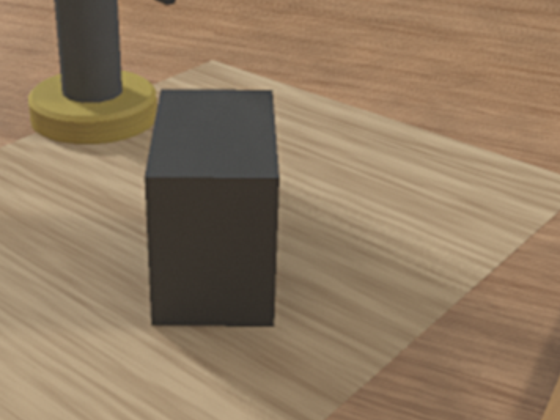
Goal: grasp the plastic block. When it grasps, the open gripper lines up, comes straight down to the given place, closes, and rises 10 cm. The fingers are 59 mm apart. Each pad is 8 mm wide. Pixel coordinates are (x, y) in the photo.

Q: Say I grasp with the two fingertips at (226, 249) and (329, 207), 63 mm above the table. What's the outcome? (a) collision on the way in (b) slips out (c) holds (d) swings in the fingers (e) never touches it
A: e
